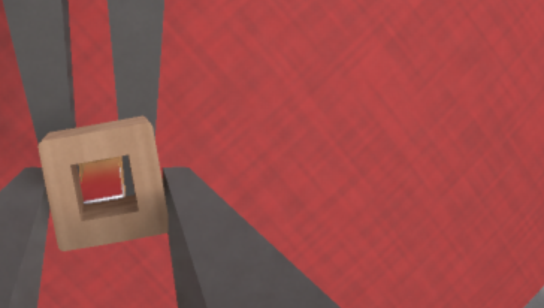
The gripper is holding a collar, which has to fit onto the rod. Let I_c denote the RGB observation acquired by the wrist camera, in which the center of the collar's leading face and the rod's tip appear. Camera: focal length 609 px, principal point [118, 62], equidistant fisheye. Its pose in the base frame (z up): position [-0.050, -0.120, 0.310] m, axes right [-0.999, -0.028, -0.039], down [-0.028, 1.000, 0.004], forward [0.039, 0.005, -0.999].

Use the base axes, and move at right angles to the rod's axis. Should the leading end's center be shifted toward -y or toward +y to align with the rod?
+y
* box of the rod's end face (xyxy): [84, 204, 123, 241]
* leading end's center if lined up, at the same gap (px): [103, 226]
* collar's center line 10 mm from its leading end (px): [104, 181]
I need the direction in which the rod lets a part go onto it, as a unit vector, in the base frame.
[0.06, 0.01, -1.00]
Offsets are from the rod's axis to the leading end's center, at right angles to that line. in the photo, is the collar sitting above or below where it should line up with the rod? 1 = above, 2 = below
1
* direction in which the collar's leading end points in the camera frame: [-0.02, 0.01, 1.00]
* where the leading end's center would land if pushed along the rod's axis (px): [104, 171]
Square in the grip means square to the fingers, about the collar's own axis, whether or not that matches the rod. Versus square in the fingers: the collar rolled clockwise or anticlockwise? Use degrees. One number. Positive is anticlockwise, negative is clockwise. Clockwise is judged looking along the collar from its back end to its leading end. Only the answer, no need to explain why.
10.2
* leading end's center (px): [104, 174]
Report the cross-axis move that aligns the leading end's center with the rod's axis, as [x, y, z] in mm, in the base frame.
[-0.1, 13.4, 0.1]
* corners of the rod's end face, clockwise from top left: [84, 209], [117, 204], [123, 235], [90, 241]
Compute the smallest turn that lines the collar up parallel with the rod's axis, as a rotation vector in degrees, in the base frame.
[0, 0, 0]
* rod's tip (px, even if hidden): [104, 222]
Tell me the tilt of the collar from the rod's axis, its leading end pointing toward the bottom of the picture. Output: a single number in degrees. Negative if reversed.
0.0
